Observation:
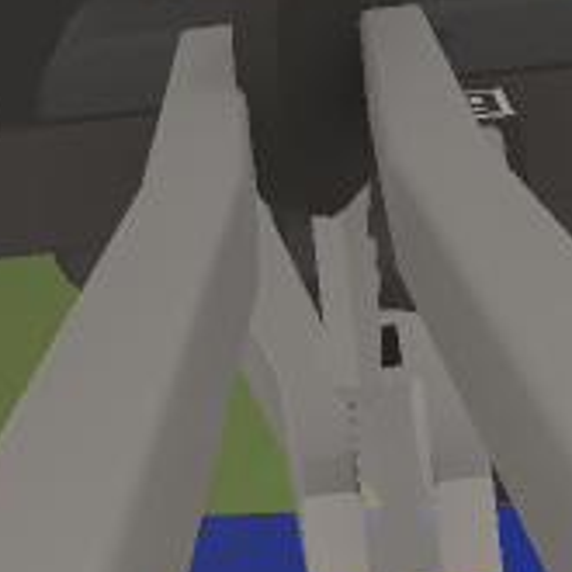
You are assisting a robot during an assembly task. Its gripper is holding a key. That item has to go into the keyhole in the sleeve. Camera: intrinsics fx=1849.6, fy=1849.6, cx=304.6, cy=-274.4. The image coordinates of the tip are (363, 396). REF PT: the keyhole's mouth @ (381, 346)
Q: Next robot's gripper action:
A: Twist the key 26° anticlockwise, as seen from its tail end. Move the key 0.0021 m to the right and 0.0082 m further from the camera. Then guide it straight in.

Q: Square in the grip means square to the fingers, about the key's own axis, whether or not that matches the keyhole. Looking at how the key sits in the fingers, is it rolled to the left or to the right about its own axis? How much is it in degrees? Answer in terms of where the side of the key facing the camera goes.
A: 26° left

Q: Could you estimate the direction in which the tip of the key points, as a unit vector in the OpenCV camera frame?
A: [0.10, 0.98, 0.19]

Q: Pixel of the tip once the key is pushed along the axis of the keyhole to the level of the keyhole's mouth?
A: (363, 398)
